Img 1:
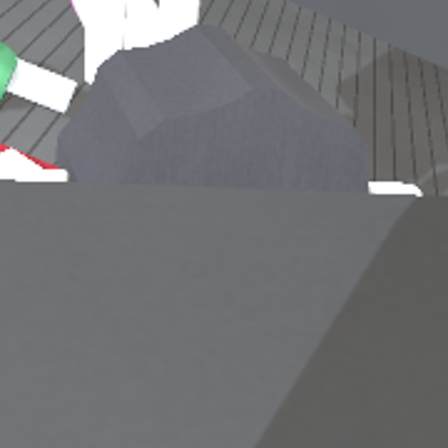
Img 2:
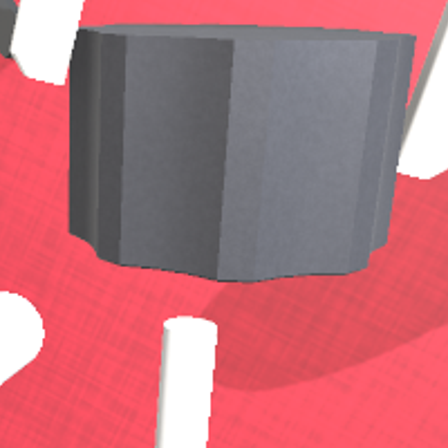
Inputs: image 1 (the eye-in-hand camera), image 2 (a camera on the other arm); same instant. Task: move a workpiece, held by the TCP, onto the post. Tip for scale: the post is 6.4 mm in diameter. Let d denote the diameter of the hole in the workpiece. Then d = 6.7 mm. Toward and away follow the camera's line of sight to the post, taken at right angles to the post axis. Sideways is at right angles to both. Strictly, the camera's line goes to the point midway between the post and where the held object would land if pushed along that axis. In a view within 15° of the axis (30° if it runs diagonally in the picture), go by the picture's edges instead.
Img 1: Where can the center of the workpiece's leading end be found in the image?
[184, 148]
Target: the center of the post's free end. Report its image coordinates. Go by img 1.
[182, 120]
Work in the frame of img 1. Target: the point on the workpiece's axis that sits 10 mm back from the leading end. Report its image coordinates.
[207, 182]
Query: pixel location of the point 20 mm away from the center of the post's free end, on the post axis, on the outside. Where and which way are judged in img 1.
[223, 186]
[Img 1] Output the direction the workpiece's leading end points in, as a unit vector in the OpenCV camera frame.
[-0.23, -0.35, 0.91]
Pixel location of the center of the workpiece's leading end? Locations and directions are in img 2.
[224, 236]
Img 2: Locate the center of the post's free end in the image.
[190, 325]
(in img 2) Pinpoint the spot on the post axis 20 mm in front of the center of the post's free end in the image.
[204, 157]
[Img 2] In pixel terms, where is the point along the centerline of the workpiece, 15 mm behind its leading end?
[234, 101]
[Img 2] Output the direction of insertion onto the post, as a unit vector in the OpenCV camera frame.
[-0.04, 0.93, 0.36]
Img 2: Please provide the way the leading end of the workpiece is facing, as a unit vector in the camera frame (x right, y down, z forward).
[-0.02, 0.93, 0.38]
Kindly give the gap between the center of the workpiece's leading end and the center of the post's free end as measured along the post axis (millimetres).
11
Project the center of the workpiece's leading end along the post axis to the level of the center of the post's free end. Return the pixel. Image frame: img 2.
[215, 329]
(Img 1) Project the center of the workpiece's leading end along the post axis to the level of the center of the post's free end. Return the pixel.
[164, 112]
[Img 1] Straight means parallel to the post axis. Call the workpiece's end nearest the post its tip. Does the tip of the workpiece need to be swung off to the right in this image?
Yes.
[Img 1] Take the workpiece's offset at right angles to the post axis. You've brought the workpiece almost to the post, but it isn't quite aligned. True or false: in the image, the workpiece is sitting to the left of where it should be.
True
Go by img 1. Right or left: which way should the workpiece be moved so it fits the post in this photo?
right
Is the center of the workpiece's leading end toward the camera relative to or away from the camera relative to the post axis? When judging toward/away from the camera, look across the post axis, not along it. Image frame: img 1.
Toward
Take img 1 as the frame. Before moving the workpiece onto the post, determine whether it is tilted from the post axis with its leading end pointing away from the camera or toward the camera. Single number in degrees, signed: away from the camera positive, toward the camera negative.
1
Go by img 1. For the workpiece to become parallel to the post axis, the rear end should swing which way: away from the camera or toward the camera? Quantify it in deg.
1° away
